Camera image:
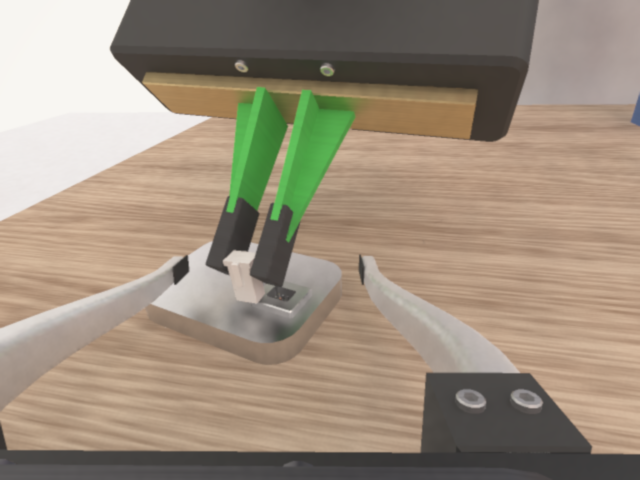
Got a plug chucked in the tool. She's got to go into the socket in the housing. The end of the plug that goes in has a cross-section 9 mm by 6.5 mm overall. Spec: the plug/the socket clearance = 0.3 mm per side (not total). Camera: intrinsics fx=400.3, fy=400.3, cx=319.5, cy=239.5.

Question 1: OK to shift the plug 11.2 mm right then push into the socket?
Not yet. Tilt the plug's top 4 deg right, pivoting on its bottom. Roll it 7 deg clockwise, as seen from its top. Then make that move, and guide it straight in.
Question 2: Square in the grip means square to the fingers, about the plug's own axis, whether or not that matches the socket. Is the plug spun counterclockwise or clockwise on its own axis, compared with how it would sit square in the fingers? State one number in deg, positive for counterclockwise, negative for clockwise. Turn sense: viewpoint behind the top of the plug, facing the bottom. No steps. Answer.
0
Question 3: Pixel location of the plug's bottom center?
(251, 297)
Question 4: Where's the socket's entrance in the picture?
(281, 293)
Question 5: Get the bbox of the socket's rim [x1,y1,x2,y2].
[265, 285, 297, 302]
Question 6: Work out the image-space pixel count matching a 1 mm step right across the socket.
2.7
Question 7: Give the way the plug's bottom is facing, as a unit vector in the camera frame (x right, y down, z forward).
[0.12, 0.87, 0.48]
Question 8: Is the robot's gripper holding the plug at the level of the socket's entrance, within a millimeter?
Yes
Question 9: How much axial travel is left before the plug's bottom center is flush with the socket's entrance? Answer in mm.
0.5 mm
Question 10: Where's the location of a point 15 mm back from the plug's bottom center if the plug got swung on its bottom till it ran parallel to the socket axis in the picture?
(245, 262)
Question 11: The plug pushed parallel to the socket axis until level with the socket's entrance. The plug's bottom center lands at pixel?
(251, 298)
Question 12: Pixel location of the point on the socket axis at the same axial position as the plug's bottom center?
(281, 292)
